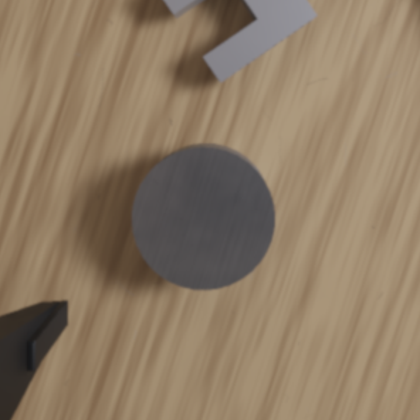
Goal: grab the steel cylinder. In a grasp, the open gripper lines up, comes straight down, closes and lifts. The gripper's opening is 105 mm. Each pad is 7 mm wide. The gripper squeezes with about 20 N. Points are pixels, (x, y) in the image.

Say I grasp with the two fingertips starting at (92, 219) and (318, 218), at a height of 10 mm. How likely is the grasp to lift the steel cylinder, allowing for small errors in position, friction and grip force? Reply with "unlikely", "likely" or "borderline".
likely
